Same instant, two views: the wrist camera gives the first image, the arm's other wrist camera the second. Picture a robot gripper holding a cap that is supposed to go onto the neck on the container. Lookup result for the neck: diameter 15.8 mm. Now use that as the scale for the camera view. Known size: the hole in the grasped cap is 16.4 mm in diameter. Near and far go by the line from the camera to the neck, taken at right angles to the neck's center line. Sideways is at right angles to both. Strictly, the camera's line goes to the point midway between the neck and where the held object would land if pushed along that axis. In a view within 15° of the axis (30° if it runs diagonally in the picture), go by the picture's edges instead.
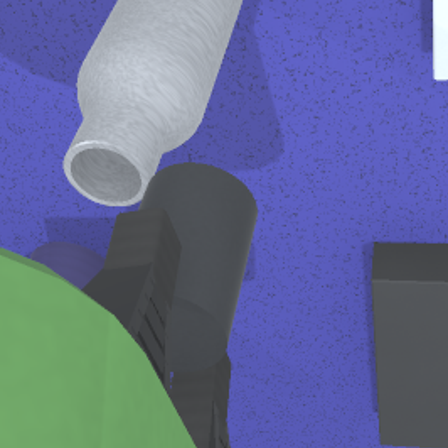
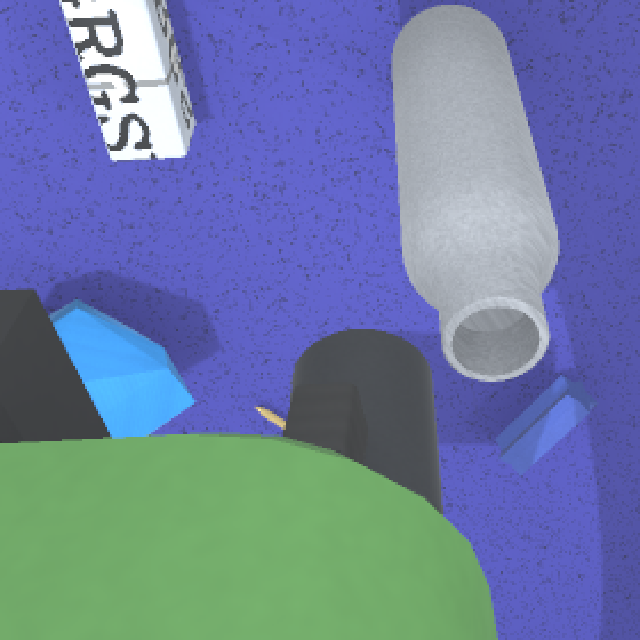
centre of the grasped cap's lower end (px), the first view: (201, 204)
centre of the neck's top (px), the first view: (106, 176)
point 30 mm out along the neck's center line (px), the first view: (47, 307)
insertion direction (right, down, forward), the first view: [0.12, -0.70, 0.70]
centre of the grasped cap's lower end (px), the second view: (363, 381)
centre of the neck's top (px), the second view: (496, 342)
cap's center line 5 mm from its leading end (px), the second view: (363, 406)
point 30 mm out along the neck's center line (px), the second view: (521, 496)
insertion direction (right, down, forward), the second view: [-0.11, -0.67, 0.74]
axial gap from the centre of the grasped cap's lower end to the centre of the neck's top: 6.9 mm
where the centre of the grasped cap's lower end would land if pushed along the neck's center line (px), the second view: (362, 350)
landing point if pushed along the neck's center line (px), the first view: (210, 177)
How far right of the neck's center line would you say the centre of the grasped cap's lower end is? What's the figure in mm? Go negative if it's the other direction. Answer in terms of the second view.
-19.3
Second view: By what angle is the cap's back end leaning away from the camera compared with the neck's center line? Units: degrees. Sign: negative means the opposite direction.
0
